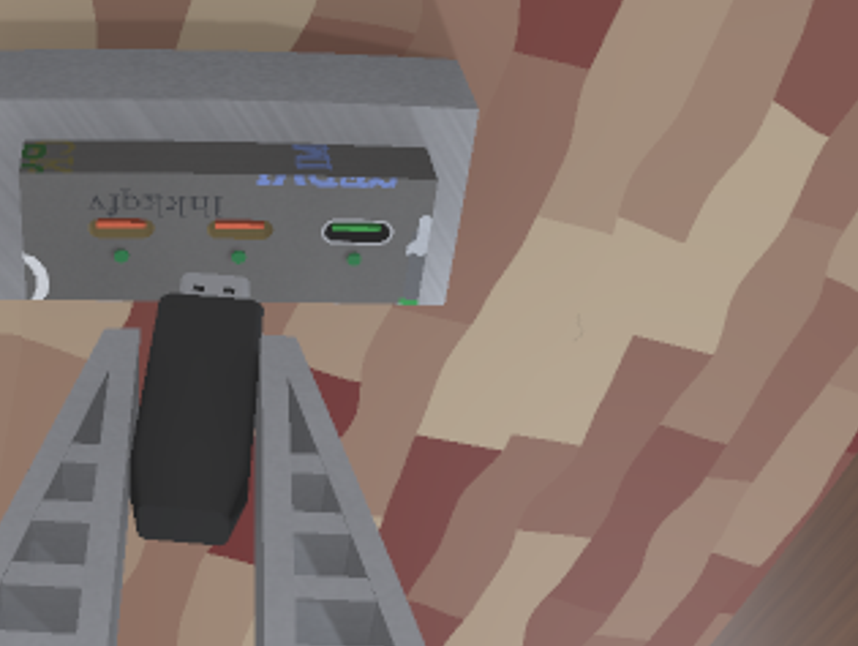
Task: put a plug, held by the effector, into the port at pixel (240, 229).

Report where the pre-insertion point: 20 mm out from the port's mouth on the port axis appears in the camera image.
(249, 320)

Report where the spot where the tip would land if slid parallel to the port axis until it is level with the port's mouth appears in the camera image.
(210, 201)

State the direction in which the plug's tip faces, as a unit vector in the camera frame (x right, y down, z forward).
[0.11, -0.70, 0.71]

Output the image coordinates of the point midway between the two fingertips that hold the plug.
(198, 368)

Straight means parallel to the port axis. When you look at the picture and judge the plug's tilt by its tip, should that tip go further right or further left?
The tip should go further left.

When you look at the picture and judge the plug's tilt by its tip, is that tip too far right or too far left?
The tip is too far right.

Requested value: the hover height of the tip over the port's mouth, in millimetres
18.2

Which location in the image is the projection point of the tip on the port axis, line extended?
(248, 311)

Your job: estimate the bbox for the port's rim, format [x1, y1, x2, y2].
[207, 219, 273, 239]

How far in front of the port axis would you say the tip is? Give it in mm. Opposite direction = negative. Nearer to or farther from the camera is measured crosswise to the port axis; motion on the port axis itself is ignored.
4.9

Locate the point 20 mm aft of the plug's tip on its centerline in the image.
(201, 389)
